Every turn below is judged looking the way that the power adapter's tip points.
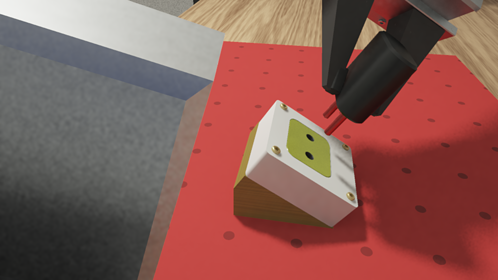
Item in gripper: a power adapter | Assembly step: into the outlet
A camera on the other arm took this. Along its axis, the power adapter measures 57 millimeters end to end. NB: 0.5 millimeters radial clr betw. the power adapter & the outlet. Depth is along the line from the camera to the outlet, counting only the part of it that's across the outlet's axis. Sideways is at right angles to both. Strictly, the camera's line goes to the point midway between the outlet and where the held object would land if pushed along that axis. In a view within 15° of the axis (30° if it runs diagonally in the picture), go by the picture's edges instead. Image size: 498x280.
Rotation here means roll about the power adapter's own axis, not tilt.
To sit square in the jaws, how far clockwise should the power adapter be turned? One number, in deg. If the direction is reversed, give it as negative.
-10
